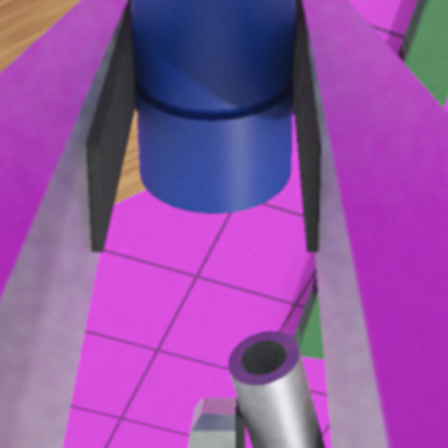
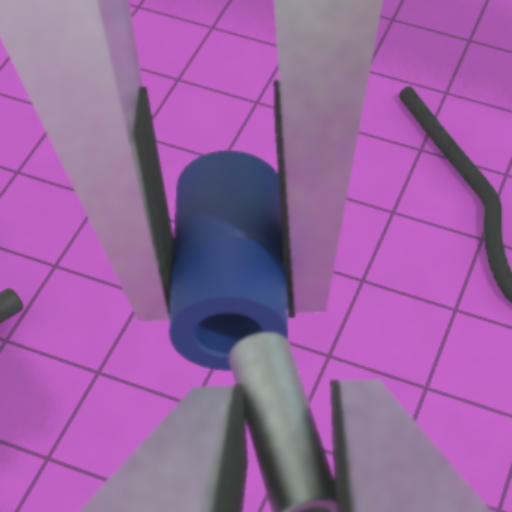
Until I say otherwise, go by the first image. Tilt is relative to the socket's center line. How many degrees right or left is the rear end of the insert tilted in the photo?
13° right.

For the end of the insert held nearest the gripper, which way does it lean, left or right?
right

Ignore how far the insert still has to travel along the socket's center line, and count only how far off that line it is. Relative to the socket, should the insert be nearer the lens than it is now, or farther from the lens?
Farther

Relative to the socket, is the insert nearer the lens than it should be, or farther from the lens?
Nearer

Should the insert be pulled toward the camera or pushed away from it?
pushed

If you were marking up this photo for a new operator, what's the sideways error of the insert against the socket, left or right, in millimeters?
Right, 6.0 mm

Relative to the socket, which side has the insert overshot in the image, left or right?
Right
